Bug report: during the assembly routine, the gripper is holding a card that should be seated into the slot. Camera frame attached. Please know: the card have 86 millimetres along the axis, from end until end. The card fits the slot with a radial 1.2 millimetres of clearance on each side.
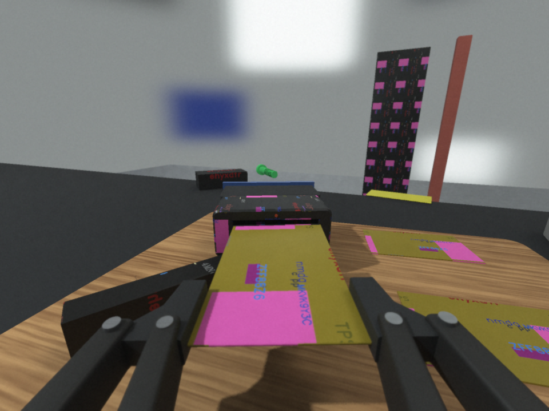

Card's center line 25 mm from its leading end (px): (277,245)
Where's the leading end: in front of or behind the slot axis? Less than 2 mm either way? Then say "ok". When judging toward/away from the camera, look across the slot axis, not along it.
ok
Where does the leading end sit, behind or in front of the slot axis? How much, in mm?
1.1 mm in front
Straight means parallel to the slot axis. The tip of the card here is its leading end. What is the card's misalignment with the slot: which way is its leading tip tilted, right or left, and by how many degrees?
Right, 4 degrees
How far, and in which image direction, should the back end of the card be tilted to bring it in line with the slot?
4° to the right
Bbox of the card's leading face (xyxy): [235, 224, 318, 227]
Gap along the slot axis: 8.4 mm
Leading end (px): (276,226)
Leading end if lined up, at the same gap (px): (277,227)
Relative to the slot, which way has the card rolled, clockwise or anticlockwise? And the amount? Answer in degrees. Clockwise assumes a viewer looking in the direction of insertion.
1° anticlockwise
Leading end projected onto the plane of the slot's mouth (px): (276,221)
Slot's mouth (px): (276,222)
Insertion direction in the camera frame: [-0.06, -0.29, 0.96]
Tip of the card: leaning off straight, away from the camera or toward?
Toward
